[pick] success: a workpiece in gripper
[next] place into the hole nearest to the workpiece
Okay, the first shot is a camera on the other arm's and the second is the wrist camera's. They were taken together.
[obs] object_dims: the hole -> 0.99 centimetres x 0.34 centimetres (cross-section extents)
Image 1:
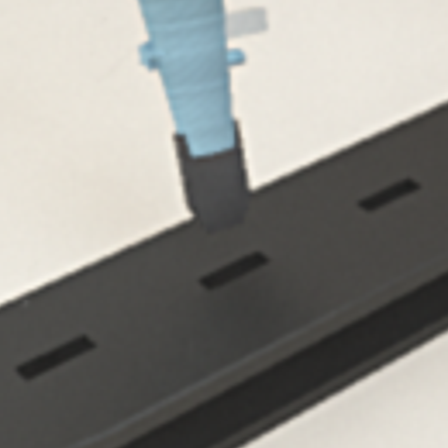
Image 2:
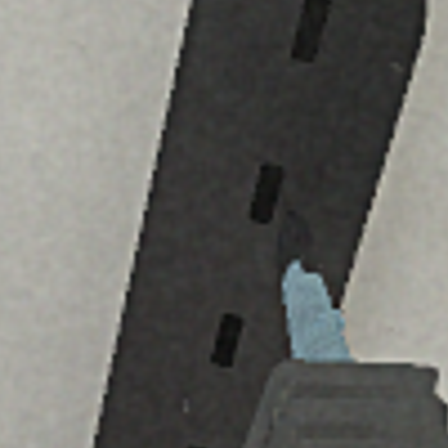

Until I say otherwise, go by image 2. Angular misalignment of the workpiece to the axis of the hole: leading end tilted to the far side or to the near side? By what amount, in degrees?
Near side, 10°

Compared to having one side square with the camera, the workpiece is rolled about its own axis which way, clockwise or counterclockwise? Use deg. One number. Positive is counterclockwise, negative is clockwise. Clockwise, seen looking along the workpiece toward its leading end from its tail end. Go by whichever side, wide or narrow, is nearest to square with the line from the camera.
-25

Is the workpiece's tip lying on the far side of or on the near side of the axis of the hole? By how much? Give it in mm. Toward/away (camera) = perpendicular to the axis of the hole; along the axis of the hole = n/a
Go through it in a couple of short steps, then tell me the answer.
Image 2: leading end at (286, 224), hole at (266, 194)
Image 1: leading end at (224, 228), hole at (234, 270)
Let g be the gap along the axis, d the offset away from image 2's camera, and s the offset to the right in image 2
s ≈ 3.5 mm
In image 2 it looks 3.6 mm out along the axis: 0.51 g + 0.86 d - 0.02 s = 3.6
In image 1 it looks 5.7 mm out along the axis: 0.81 g + 0.32 d + 0.5 s = 5.7
Solving: g = 4.2 mm, d = 1.8 mm
So: Far side, 1.8 mm

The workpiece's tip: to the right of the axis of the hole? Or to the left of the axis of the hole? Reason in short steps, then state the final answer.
Leading end at (286, 224), hole at (266, 194)
Gap along the axis ≈ 4.2 mm
Pushed straight in, it lands at (288, 209)
Its miss has a component of 24.5 px right
Scale that way ≈ 7.08 px/mm
Offset = 24.5 / 7.08 = 3.5 mm
So: Right

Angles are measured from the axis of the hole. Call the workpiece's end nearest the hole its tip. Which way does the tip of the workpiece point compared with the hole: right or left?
Left

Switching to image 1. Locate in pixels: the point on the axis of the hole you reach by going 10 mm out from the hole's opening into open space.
(223, 207)

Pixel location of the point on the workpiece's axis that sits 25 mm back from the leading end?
(188, 35)

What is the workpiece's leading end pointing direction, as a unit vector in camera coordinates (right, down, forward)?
[0.10, 0.90, 0.41]

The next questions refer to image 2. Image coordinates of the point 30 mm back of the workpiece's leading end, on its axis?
(328, 389)

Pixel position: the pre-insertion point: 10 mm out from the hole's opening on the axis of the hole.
(259, 231)

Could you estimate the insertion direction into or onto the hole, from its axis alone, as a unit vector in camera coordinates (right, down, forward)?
[0.03, -0.46, 0.89]

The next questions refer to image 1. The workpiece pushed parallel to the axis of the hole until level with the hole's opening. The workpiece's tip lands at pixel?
(228, 254)

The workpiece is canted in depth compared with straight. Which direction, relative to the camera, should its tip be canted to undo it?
Away from the camera

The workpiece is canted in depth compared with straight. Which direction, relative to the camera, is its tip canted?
Toward the camera
